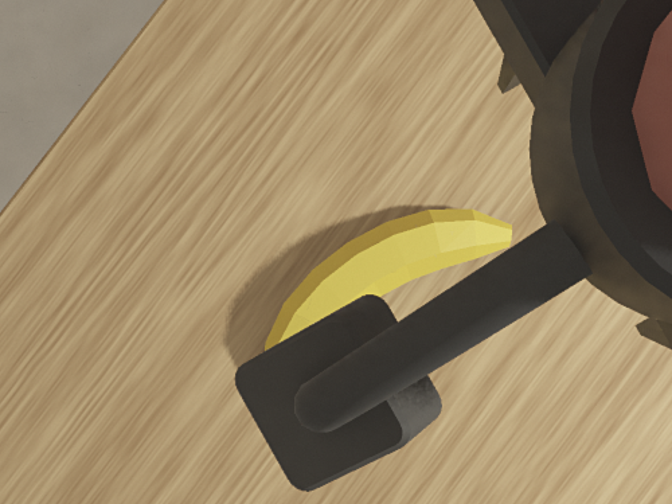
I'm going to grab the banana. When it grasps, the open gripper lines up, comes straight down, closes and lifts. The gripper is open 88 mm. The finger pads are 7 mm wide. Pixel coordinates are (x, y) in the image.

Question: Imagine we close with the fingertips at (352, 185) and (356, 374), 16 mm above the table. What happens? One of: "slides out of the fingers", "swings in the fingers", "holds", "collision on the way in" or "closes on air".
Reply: slides out of the fingers
